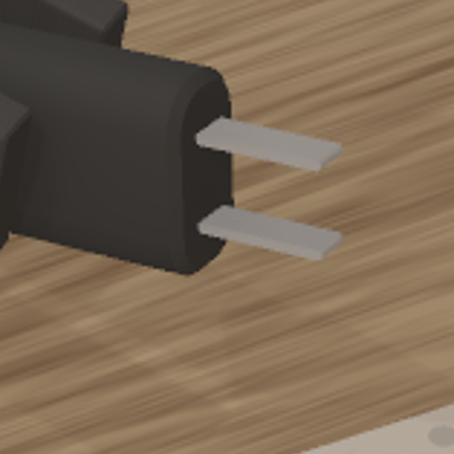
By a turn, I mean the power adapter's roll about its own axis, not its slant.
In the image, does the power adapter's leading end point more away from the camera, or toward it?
toward
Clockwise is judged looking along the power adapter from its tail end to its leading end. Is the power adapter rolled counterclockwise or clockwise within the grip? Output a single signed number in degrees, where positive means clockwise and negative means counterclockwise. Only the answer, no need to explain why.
-13
